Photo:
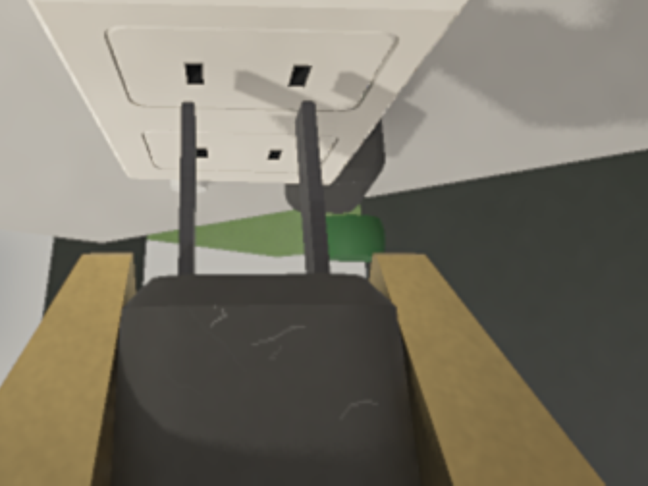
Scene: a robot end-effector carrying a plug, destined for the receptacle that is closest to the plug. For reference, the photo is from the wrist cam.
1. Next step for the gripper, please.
Swing the plug's rear end 2 degrees to the left, pivoting on its tip. Shift the plug 4.3 mm away from the viewer. Then guide it straight in.
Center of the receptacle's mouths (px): (246, 75)
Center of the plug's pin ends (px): (246, 109)
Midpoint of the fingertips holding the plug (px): (252, 277)
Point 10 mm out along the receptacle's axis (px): (246, 157)
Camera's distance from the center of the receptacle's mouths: 7.4 cm
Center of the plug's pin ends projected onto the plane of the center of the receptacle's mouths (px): (246, 60)
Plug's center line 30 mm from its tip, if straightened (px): (245, 436)
